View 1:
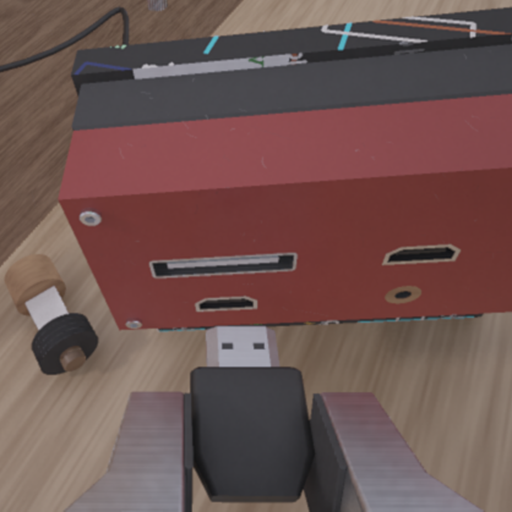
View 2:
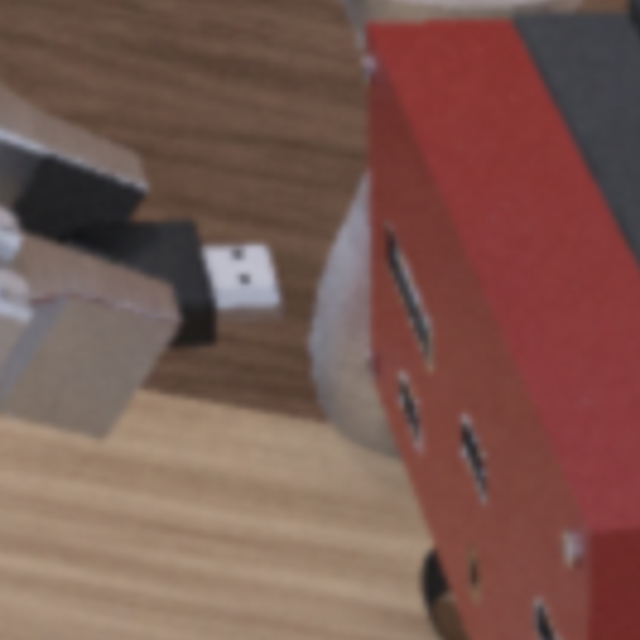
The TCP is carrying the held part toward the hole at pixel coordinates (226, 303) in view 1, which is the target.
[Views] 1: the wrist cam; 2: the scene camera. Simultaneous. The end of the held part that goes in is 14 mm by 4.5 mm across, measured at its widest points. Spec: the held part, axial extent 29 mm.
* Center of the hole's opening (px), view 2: [410, 408]
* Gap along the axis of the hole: 19.1 mm

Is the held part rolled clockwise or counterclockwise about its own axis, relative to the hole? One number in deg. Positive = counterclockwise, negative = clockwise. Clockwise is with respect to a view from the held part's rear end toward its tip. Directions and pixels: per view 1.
-7

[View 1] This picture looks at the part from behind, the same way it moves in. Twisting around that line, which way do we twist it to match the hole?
Counterclockwise.
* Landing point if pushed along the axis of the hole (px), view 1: [233, 252]
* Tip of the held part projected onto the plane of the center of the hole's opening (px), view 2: [412, 270]
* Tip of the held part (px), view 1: [240, 330]
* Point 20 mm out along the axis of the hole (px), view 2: [268, 418]

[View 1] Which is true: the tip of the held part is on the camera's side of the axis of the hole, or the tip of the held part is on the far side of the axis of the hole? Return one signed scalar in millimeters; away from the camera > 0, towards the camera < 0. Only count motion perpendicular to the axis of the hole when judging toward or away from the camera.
-24.5

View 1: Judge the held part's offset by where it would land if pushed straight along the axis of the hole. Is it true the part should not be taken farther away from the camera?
No
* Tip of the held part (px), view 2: [273, 278]
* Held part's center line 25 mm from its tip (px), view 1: [252, 469]
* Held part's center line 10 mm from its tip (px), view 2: [198, 282]
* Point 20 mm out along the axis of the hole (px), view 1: [231, 378]
